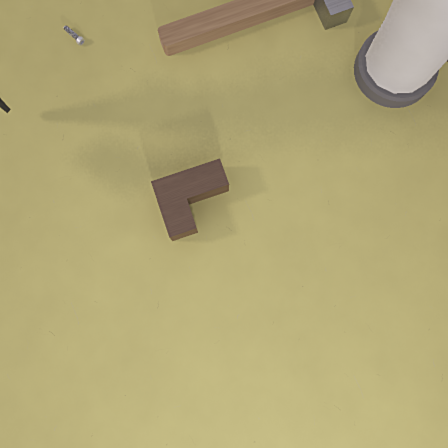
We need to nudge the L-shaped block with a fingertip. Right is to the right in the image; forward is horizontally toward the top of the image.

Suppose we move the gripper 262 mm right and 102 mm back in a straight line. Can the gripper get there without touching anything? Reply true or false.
false
